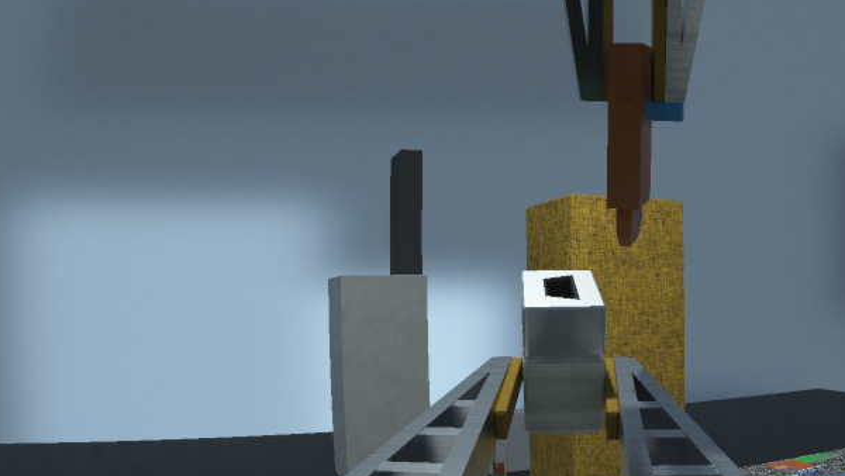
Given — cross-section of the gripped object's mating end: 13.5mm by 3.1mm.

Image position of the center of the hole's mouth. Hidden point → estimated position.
(560, 286)
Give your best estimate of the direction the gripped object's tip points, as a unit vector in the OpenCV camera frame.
[-0.01, 0.96, 0.29]
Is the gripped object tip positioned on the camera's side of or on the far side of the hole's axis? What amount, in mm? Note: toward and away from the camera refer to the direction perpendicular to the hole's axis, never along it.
far side, 9 mm
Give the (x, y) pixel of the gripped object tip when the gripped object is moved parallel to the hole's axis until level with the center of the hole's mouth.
(627, 276)
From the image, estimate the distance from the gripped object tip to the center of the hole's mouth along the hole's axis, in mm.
7 mm
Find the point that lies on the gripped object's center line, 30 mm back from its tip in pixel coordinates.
(631, 84)
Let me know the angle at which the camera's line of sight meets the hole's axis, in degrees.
75°
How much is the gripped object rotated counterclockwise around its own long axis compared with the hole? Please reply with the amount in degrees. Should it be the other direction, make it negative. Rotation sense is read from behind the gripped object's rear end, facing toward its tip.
-17
